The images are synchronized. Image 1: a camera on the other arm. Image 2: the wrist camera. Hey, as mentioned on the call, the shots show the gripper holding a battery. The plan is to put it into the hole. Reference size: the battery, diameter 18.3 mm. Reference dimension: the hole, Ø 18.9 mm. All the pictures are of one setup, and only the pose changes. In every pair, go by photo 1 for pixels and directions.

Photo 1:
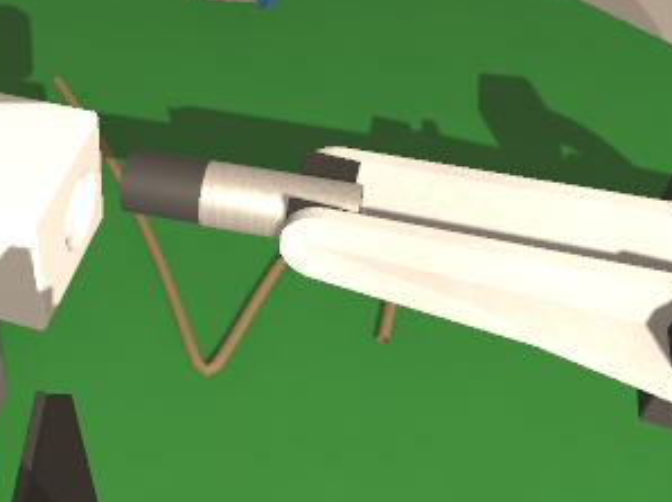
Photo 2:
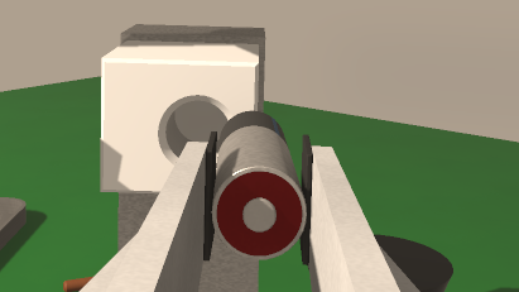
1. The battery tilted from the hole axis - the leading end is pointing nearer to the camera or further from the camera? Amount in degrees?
Further, 1°

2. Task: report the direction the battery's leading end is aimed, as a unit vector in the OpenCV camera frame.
[-0.97, -0.16, 0.21]

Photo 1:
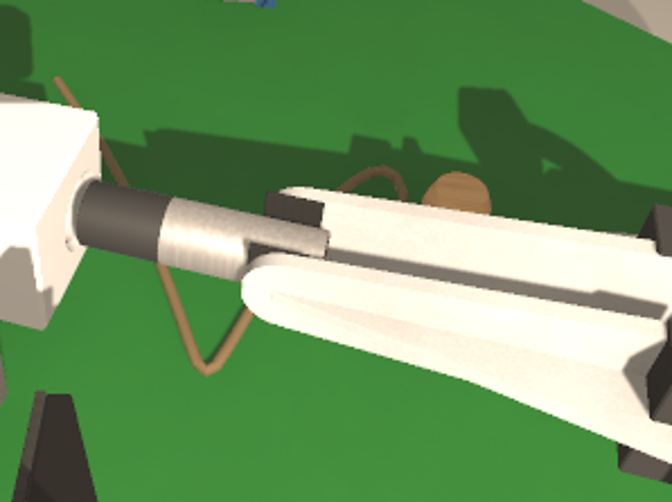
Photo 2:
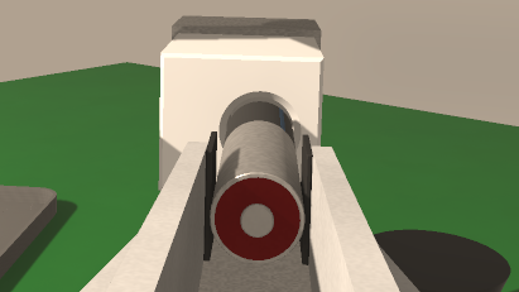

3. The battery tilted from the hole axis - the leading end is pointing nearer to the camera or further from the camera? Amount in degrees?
0°

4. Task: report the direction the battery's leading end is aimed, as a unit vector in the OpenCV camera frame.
[-0.96, -0.20, 0.20]

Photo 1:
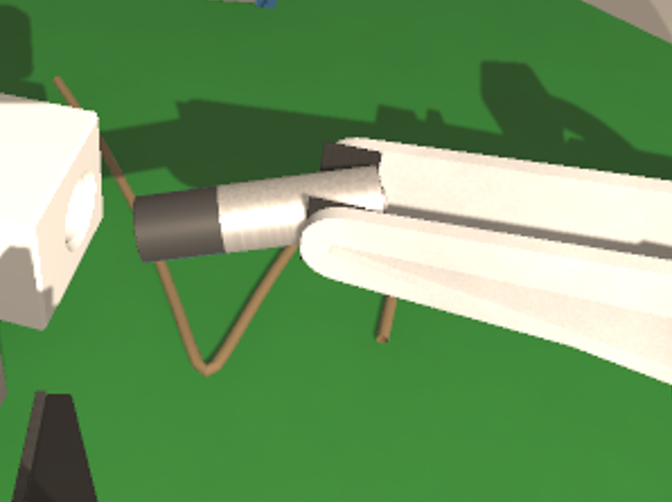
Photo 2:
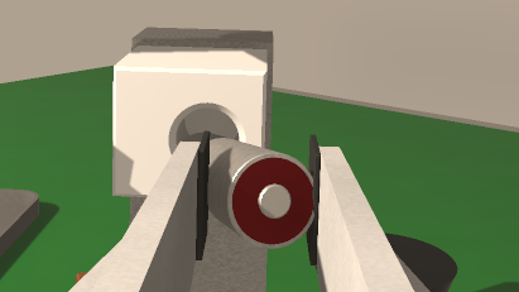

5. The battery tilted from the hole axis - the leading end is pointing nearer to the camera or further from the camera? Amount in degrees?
Nearer, 3°

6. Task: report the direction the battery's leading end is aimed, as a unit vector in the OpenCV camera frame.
[-0.99, 0.13, 0.11]

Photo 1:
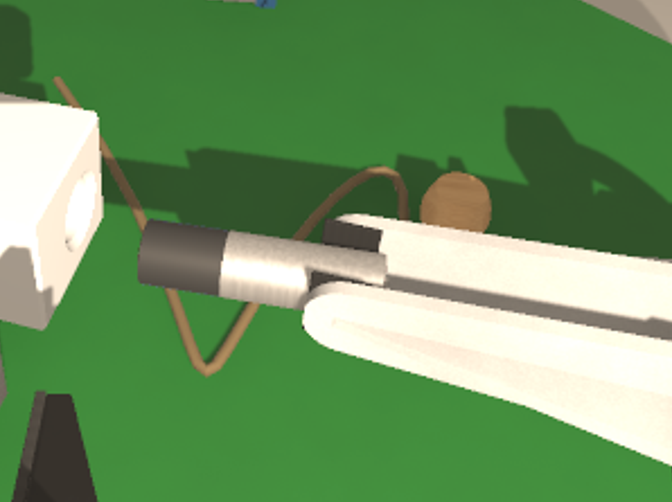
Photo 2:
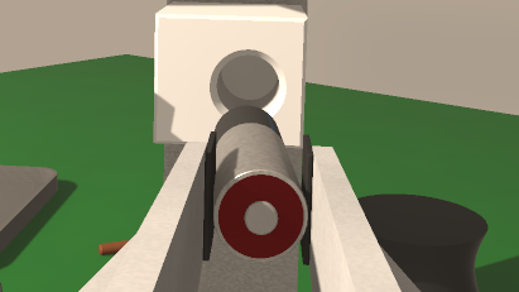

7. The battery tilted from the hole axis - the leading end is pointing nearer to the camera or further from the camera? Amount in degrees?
Nearer, 1°

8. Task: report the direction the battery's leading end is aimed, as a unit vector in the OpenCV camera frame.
[-0.98, -0.14, 0.17]

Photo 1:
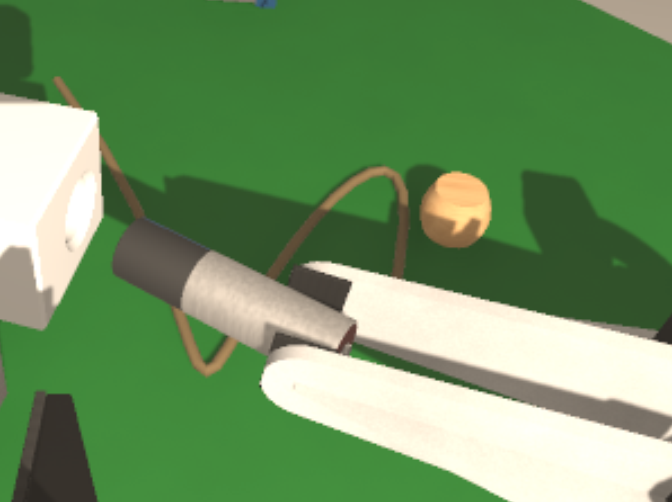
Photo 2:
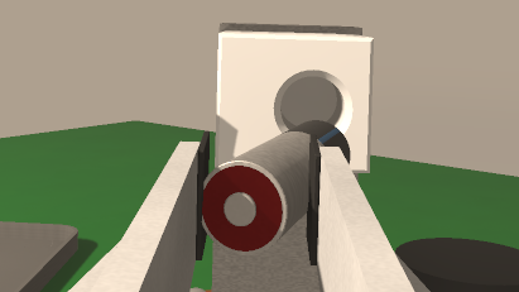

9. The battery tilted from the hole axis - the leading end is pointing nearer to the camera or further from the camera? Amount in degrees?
Further, 12°

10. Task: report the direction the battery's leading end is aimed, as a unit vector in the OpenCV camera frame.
[-0.83, -0.38, 0.40]

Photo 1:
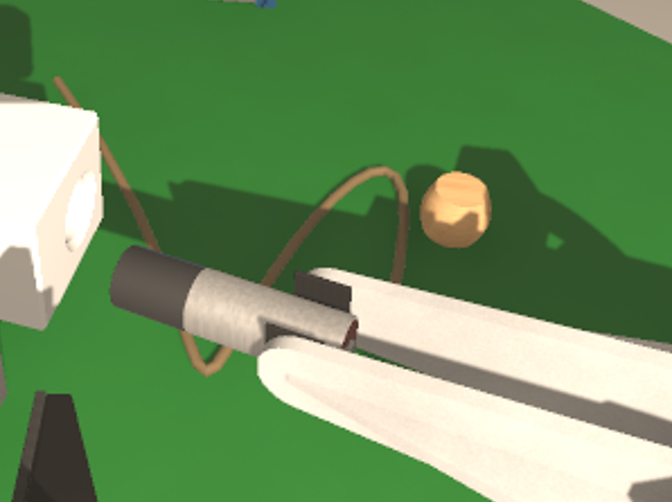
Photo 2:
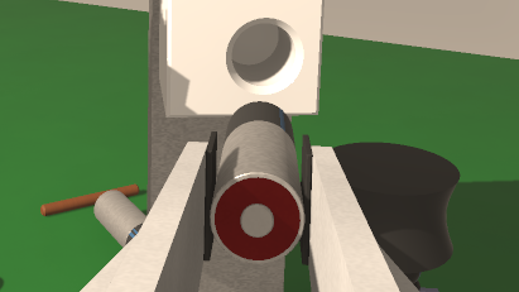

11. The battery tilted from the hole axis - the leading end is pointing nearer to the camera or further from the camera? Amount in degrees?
Further, 11°

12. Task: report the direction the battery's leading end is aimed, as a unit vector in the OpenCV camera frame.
[-0.89, -0.25, 0.39]
